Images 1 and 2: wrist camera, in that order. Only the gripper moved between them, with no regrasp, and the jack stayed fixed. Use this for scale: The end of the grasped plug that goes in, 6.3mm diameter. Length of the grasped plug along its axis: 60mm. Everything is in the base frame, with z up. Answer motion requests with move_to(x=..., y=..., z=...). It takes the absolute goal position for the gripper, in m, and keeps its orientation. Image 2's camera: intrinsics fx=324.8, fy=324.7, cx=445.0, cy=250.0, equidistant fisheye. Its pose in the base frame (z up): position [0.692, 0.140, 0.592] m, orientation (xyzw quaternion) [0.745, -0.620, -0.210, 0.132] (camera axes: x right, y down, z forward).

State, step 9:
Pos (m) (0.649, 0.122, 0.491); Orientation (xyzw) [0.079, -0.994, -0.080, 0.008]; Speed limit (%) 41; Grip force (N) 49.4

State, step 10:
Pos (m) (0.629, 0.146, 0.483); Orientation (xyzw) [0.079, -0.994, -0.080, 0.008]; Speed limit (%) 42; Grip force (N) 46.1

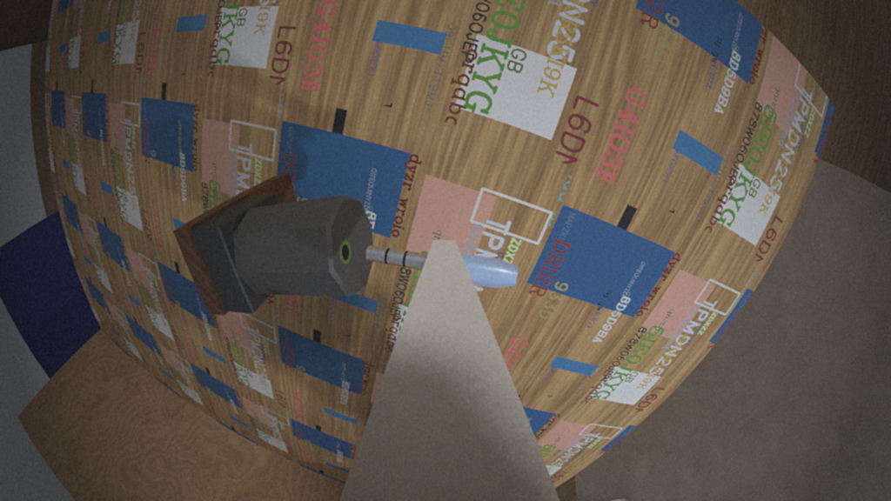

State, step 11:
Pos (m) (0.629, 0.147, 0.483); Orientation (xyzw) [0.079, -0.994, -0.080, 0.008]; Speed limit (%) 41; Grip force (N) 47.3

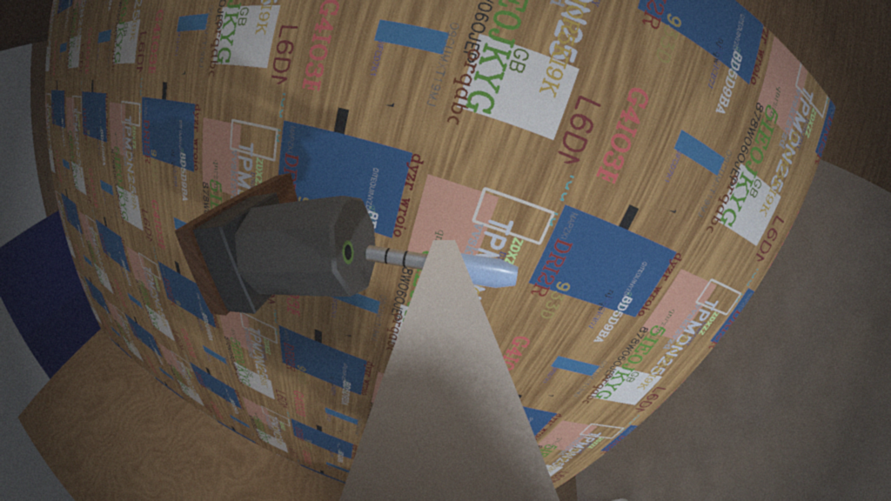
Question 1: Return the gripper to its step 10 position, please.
move_to(x=0.629, y=0.146, z=0.483)

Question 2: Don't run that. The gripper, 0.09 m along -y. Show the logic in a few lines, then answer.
Now at (0.629, 0.147, 0.483)
Move by (0.000, -0.090, 0.000)
x: 0.629 + 0.000 = 0.629
y: 0.147 - 0.090 = 0.057
z: 0.483 + 0.000 = 0.483
Answer: move_to(x=0.629, y=0.057, z=0.483)
